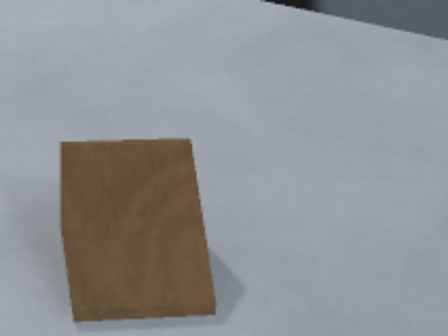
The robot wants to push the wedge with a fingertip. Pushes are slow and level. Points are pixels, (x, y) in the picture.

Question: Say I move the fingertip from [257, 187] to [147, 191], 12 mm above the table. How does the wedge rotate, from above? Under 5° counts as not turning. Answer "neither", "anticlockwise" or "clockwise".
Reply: anticlockwise
